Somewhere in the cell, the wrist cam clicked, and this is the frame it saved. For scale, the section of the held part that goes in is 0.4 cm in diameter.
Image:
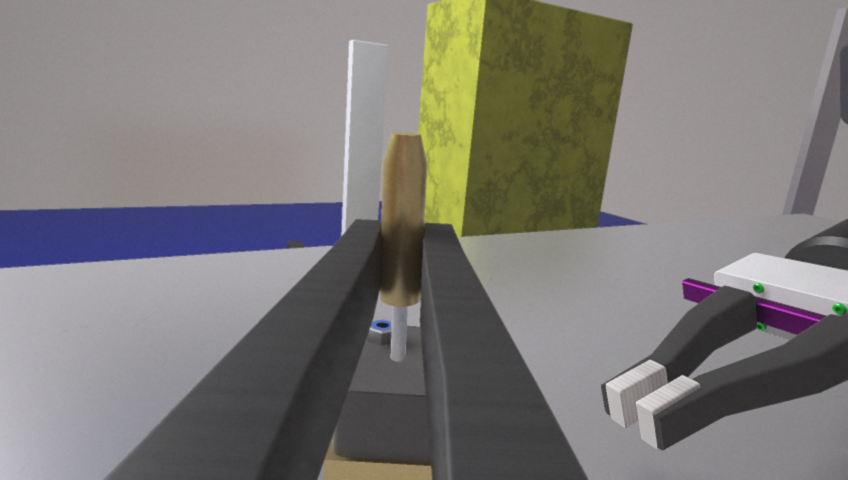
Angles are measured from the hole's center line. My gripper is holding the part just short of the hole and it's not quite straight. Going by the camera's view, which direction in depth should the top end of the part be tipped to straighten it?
Away from the camera

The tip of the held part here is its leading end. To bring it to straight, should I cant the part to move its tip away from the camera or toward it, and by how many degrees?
Tip toward the camera, 3°

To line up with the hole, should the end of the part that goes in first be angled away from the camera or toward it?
toward

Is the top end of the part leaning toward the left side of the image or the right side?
Left side

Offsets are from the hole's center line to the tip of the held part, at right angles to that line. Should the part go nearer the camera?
No

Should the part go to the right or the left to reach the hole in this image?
The left
